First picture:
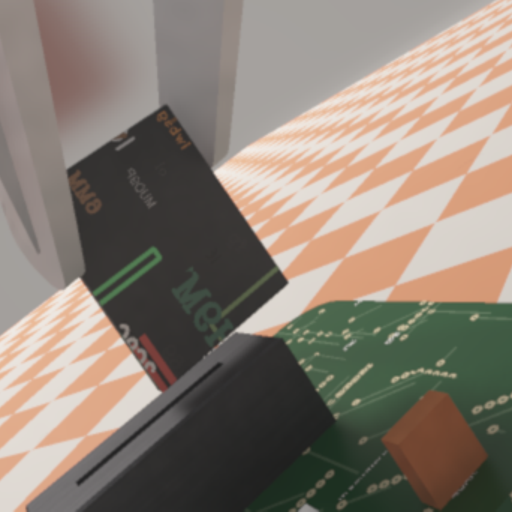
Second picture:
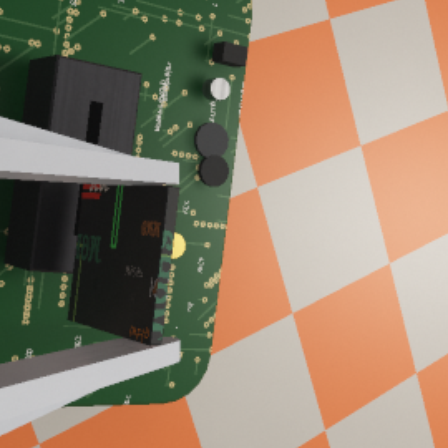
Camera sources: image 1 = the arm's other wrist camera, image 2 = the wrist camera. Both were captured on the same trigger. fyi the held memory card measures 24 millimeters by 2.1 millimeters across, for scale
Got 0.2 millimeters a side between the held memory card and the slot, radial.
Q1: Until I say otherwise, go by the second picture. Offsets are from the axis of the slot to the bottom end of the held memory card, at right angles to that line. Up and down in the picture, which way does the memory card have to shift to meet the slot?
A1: Up

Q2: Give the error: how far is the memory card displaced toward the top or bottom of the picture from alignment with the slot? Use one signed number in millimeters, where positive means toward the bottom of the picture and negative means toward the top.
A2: +15 mm

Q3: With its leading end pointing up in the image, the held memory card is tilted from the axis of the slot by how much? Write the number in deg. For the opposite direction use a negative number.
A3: -1.4

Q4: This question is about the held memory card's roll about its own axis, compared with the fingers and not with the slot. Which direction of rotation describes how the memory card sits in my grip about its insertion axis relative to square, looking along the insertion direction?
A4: Clockwise

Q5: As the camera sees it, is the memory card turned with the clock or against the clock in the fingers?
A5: with

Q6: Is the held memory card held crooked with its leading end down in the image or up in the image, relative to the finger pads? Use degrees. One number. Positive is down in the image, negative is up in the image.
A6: -2.5
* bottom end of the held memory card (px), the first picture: (226, 335)
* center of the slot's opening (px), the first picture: (152, 420)
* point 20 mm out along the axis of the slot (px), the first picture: (70, 296)
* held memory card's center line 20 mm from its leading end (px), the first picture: (146, 219)
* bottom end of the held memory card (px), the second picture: (80, 251)
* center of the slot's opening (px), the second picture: (88, 168)
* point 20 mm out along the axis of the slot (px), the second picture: (137, 171)
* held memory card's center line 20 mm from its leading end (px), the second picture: (130, 260)
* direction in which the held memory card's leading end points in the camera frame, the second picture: [-0.64, -0.03, 0.76]
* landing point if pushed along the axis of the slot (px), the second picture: (74, 250)
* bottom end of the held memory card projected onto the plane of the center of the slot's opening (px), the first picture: (237, 351)
